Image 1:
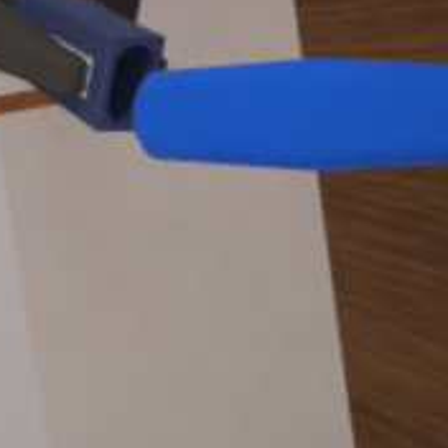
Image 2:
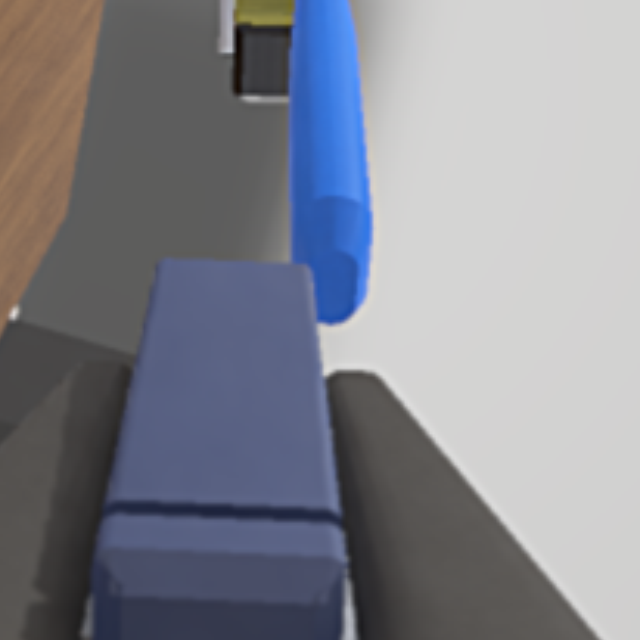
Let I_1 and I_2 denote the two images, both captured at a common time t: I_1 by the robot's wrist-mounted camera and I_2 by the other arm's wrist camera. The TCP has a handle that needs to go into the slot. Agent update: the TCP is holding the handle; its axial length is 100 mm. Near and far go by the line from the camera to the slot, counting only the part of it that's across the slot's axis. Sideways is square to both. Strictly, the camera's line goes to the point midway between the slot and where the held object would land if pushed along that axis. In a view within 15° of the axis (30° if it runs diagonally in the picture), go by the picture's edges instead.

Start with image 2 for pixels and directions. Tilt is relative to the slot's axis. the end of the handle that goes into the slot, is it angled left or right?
left

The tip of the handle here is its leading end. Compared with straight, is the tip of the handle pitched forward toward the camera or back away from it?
The tip is pitched back away from the camera.

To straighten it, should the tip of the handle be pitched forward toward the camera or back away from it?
The tip should be pitched forward toward the camera.

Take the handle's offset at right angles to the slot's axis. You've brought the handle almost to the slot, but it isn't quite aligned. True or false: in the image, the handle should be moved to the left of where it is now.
True

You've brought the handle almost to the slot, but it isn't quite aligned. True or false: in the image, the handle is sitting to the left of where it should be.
False
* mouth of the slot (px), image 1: (130, 84)
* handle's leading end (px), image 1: (145, 115)
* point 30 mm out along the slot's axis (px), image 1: (234, 145)
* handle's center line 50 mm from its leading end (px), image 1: (408, 114)
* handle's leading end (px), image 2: (332, 288)
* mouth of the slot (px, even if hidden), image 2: (229, 378)
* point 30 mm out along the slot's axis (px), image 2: (235, 249)
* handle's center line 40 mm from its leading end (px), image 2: (321, 55)
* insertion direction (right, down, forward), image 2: [-0.03, 0.19, -0.98]
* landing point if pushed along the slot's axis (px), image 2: (346, 374)
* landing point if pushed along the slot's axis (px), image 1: (89, 80)

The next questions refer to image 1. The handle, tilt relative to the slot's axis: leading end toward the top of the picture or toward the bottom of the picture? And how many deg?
down, 17.5 deg

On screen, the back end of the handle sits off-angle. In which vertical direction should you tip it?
Down
